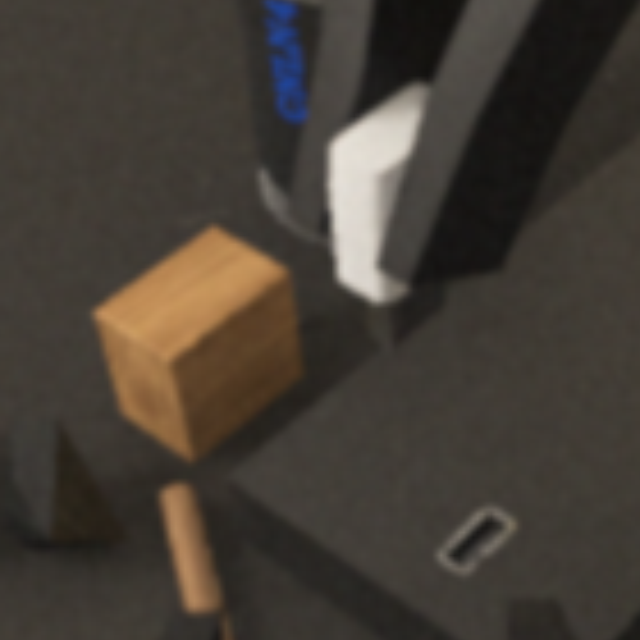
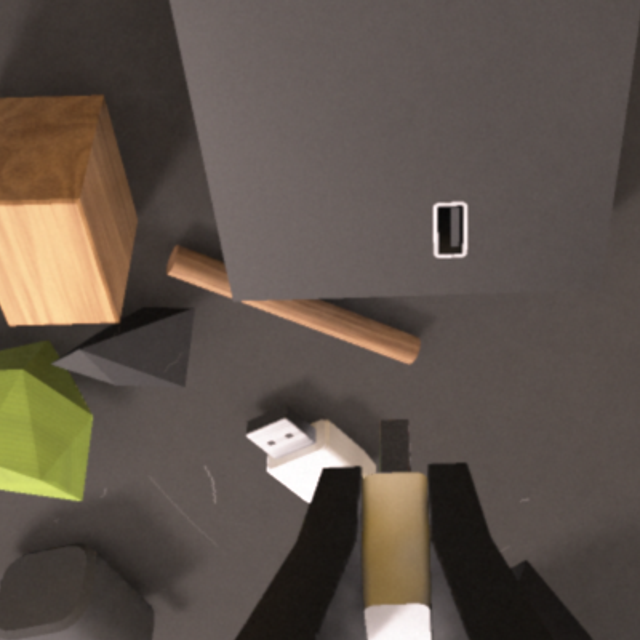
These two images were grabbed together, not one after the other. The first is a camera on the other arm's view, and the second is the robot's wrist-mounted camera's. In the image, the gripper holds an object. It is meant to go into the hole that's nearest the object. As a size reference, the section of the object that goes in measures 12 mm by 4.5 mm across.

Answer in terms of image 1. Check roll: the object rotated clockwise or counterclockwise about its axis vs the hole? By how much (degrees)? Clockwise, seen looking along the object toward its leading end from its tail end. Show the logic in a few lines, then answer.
Across its leading end, its midline runs from [396, 314] to [420, 328]
Matched to the hole, that would run from [396, 314] to [420, 328]
So it's rolled about 0°
Answer: 0°
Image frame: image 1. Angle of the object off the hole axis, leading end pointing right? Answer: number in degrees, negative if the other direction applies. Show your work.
Leading end at [408, 321]
30 mm back along its center line: [399, 151]
If it were straight, that would be at [399, 151]
The difference has a component of 0.0 px right
At about 7.82 px/mm, that's 0.0 / 7.82 = 0.0 mm
Its tail end leans asin(0.0 / 30) = 0° that way
Answer: 0
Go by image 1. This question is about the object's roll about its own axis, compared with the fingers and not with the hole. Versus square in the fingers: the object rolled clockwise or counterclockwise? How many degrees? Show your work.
Across its leading end, its midline runs from [396, 314] to [420, 328]
Square in the fingers, that would run from [396, 314] to [420, 328]
So it's rolled about 0°
Answer: 0°
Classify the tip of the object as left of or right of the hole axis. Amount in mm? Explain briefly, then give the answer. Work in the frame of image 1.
Leading end at [408, 321], hole at [476, 540]
Gap along the axis ≈ 45.3 mm
Pushed straight in, it lands at [419, 517]
Its miss has a component of 56.7 px left
Scale that way ≈ 6.01 px/mm
Offset = 56.7 / 6.01 = 9.4 mm
Answer: left, 9.4 mm
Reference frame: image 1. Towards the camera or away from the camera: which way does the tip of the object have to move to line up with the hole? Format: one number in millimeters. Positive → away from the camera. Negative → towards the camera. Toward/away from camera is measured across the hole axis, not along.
-5.3
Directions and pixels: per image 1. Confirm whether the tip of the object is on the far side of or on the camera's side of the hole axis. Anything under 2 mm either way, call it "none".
far side
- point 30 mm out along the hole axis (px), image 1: [475, 418]
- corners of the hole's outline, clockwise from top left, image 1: [441, 555], [488, 510], [511, 525], [463, 571]
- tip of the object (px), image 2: [395, 441]
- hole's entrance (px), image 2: [450, 230]
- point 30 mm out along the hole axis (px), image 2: [457, 356]
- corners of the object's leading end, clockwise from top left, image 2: [379, 418], [408, 417], [410, 462], [383, 463]
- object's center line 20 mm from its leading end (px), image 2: [397, 549]
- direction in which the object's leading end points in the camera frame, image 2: [-0.02, -0.78, 0.63]
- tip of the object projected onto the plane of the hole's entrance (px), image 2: [392, 241]
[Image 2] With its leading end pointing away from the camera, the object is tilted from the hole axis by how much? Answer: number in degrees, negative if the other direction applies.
0
